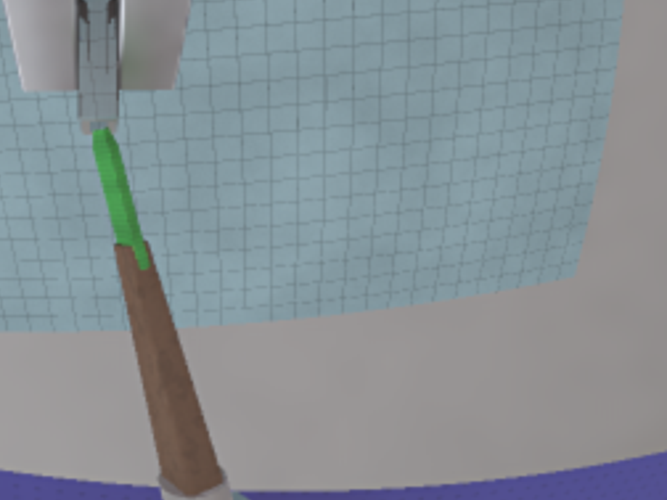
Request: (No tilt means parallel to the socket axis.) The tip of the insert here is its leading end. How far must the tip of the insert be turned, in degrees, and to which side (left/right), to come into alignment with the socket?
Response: 14 degrees, right
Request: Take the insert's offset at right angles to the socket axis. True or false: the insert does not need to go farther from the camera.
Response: False
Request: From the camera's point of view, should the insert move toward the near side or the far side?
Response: Toward the far side.
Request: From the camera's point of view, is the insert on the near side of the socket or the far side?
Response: The near side.
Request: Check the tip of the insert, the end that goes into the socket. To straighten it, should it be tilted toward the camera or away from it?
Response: Away from it
